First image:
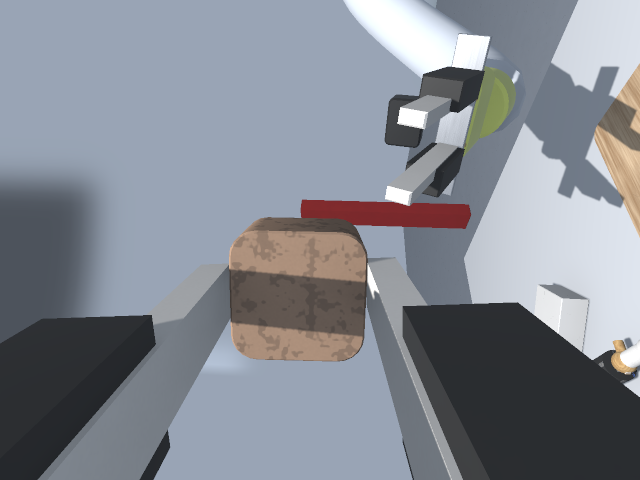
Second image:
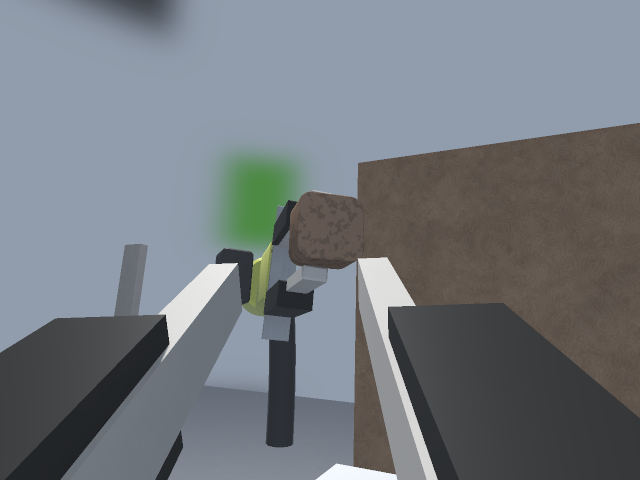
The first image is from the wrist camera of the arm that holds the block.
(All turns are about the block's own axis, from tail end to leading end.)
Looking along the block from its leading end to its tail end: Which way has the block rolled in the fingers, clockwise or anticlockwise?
anticlockwise
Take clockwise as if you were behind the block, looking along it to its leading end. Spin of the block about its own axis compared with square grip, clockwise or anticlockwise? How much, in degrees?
clockwise, 4°
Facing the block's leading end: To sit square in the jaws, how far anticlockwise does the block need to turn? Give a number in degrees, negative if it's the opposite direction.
-4
